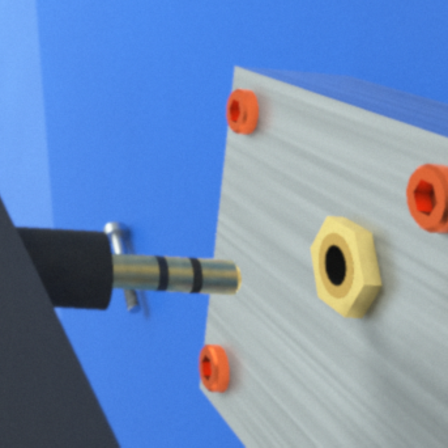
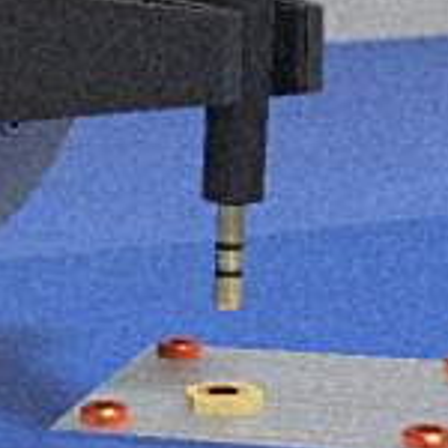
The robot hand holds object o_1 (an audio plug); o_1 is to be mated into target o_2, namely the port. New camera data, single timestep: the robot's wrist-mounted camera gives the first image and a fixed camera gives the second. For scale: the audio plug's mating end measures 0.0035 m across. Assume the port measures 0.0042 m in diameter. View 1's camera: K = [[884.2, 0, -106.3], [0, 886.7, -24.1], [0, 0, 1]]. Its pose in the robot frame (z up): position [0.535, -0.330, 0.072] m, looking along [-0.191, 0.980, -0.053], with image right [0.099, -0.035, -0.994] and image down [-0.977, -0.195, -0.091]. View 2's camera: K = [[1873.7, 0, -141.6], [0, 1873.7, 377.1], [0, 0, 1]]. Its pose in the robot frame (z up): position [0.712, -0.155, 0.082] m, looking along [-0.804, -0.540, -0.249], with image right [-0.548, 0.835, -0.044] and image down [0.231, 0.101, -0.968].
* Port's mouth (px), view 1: [335, 265]
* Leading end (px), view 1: [236, 277]
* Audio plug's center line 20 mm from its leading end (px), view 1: [46, 267]
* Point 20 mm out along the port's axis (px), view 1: [149, 251]
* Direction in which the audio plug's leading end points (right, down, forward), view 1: [1.00, 0.06, 0.01]
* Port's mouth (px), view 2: [223, 391]
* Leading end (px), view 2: [226, 307]
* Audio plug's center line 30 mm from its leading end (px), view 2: [238, 72]
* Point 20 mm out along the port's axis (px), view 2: [223, 238]
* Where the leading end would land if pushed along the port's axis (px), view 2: [226, 386]
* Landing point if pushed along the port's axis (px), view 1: [334, 285]
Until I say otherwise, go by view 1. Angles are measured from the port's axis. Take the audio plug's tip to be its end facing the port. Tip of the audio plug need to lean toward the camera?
No
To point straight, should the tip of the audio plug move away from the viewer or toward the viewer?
away
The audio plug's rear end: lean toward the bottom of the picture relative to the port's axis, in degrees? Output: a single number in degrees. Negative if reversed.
1
